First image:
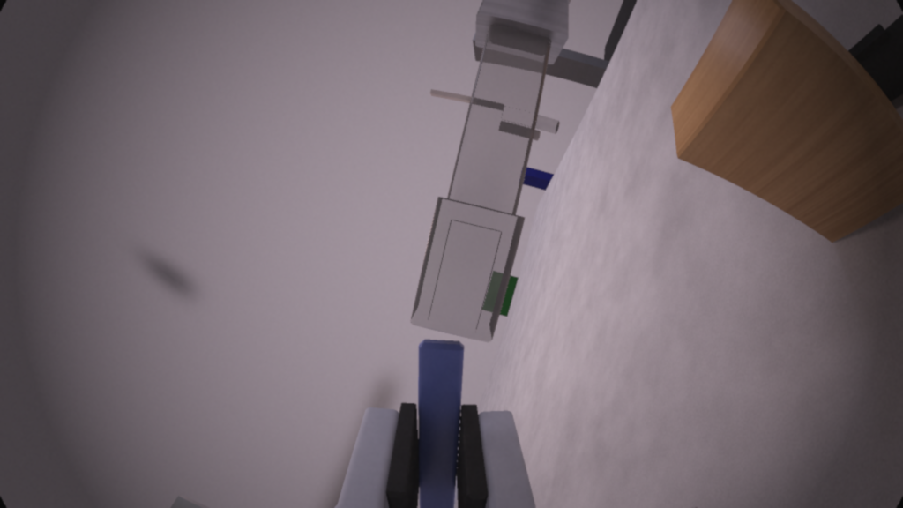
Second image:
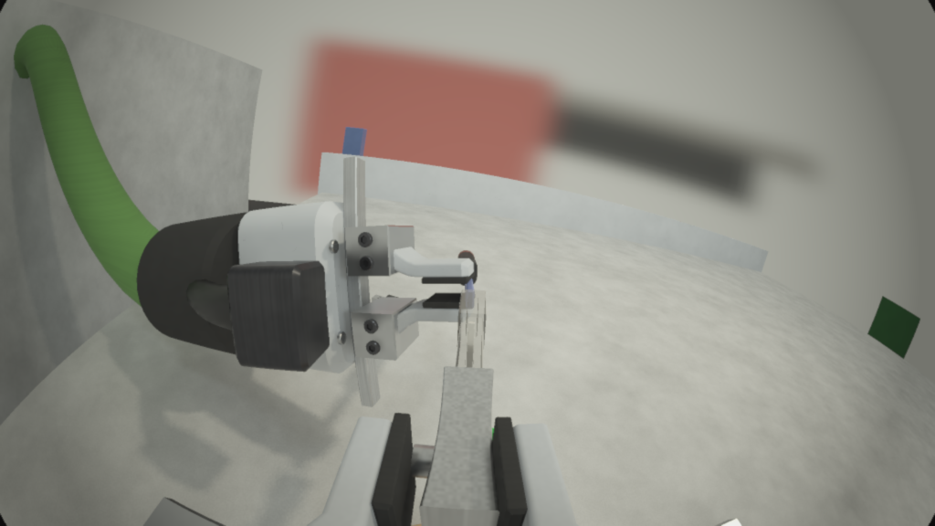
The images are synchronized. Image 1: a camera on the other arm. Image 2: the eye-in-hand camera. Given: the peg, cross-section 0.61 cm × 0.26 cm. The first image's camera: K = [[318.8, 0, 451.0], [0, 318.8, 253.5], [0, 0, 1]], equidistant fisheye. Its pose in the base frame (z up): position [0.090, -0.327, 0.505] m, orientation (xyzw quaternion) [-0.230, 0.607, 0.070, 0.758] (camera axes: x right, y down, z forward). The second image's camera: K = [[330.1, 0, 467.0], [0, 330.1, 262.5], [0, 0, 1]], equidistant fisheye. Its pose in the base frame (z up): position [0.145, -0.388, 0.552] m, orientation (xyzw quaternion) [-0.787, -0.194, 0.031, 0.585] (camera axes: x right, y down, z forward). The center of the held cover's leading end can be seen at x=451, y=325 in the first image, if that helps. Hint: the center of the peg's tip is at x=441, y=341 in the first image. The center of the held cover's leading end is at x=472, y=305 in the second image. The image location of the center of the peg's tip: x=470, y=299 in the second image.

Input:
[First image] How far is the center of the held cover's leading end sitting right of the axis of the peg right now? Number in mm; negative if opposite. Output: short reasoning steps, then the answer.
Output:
Leading end at x=451, y=325, peg at x=441, y=341
Gap along the axis ≈ 2.1 mm
Pushed straight on, it lands at x=451, y=340
Its miss has a component of 9.7 px right
Scale that way ≈ 7.45 px/mm
Offset = 9.7 / 7.45 = 1.3 mm
Answer: 1.3

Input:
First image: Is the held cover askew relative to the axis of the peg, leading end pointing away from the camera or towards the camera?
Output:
Away

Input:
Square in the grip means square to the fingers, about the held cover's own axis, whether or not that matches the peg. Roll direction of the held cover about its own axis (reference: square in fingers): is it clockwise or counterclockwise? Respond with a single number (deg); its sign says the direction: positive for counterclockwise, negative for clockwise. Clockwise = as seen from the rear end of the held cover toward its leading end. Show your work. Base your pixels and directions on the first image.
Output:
Across its leading end, its midline runs from x=413, y=316 to x=489, y=333
Square in the fingers, that would run from x=413, y=315 to x=489, y=334
So it's rolled about 0°
Answer: 0

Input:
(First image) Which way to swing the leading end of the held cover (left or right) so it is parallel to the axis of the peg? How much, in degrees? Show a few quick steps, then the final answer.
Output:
Leading end at x=451, y=325
30 mm back along its center line: x=504, y=104
If it were straight, that would be at x=460, y=102
The difference has a component of 43.0 px right
At about 7.57 px/mm, that's 43.0 / 7.57 = 5.7 mm
Its rear end leans asin(5.7 / 30) = 11° that way, so its leading end points left
Answer: Right, 11 degrees

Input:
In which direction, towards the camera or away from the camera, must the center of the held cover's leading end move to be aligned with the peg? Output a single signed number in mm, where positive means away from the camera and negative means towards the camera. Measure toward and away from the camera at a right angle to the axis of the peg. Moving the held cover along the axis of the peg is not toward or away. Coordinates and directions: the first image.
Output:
-0.7

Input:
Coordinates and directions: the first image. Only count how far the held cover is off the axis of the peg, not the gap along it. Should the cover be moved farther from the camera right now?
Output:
No
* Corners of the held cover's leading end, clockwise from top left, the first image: x=417, y=308, x=488, y=325, x=491, y=344, x=409, y=324
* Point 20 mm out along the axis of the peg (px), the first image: x=447, y=188
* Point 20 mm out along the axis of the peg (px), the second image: x=472, y=317
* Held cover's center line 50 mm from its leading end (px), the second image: x=465, y=427
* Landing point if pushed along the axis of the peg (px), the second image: x=472, y=304

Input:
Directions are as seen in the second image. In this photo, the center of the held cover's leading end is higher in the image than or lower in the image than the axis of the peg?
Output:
Lower

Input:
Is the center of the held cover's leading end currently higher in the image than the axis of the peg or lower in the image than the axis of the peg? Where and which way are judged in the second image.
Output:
Lower
